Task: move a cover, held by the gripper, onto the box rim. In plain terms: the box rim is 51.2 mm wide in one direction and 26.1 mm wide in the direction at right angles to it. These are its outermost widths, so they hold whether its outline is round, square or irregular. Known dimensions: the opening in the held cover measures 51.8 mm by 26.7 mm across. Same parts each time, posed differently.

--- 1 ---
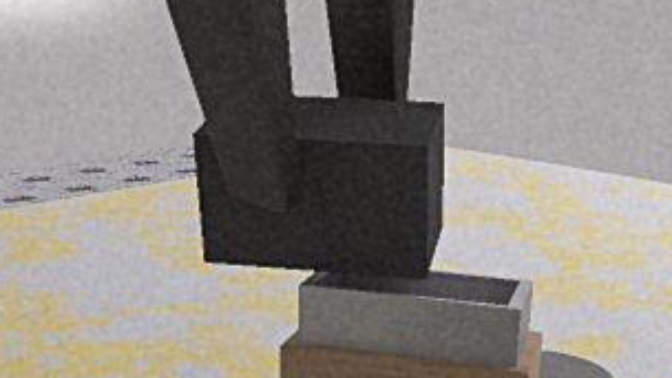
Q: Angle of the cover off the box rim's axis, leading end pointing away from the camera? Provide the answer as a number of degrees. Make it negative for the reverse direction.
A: 13
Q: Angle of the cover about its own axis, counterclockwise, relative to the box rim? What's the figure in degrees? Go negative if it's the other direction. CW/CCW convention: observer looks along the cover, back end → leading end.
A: 4
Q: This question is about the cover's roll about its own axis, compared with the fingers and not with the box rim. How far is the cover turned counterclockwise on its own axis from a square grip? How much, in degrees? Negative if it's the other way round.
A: 23
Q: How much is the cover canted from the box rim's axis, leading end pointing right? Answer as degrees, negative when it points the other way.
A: 3
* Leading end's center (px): [326, 244]
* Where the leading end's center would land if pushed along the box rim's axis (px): [326, 259]
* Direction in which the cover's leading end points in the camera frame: [0.04, 0.86, 0.51]

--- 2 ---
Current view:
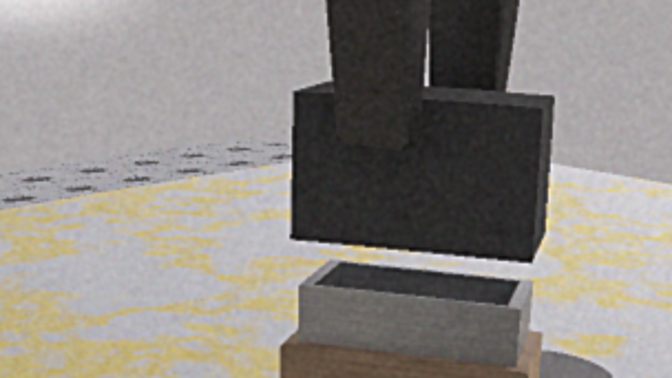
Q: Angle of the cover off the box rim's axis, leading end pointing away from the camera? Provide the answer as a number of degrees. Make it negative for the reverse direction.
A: 0
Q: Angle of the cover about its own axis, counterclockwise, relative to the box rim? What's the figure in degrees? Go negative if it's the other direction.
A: 0
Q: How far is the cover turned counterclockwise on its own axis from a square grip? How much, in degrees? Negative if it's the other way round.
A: 17
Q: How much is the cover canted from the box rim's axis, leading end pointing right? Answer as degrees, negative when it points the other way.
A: 0
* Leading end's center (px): [422, 237]
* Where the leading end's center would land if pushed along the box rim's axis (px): [419, 282]
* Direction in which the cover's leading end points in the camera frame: [-0.02, 0.95, 0.30]

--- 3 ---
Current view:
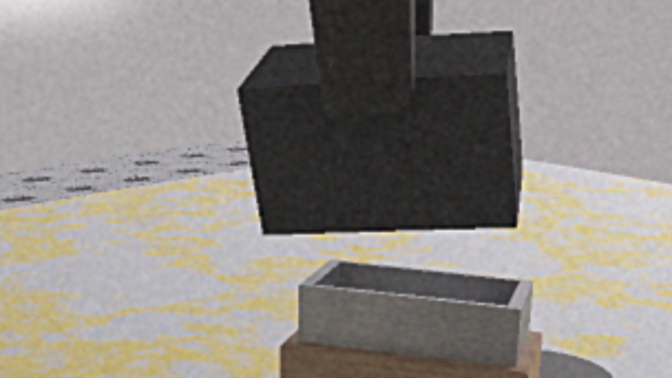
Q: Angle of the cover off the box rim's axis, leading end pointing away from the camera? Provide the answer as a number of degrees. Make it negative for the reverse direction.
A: 14
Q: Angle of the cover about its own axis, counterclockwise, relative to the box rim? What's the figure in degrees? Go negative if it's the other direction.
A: 4
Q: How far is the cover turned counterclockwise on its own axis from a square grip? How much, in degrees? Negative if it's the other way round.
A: -2
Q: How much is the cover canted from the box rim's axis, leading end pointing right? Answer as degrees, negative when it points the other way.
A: 8
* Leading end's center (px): [397, 202]
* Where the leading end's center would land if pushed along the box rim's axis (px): [393, 292]
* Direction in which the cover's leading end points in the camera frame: [0.14, 0.85, 0.50]
